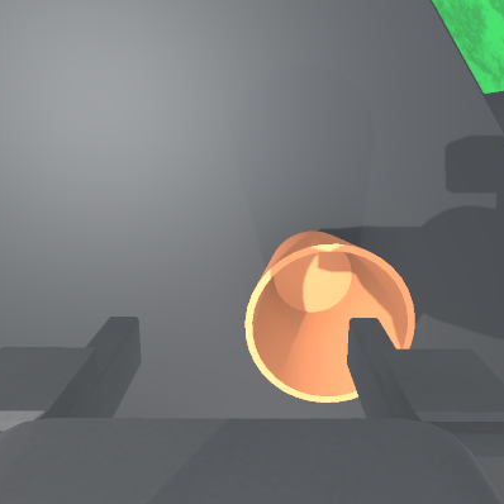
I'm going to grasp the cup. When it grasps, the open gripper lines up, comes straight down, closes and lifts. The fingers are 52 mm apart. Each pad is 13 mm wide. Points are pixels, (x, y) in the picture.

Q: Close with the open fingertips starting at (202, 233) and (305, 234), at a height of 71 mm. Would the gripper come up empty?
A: Yes.
